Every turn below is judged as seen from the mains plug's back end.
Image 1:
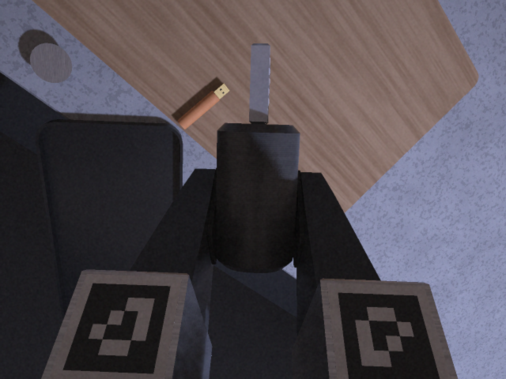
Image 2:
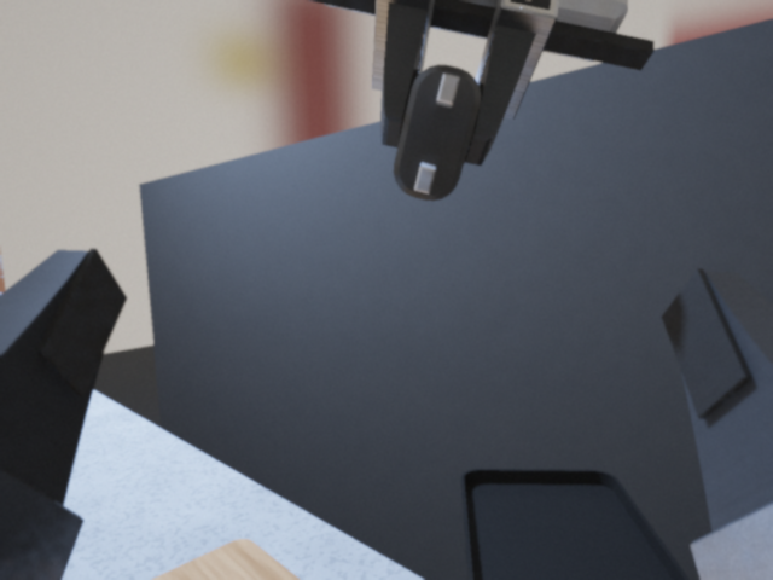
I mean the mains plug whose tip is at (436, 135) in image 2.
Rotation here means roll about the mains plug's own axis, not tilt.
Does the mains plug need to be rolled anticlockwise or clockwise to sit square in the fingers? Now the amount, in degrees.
clockwise, 2°
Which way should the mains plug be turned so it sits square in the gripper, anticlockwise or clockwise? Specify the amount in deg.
clockwise, 2°
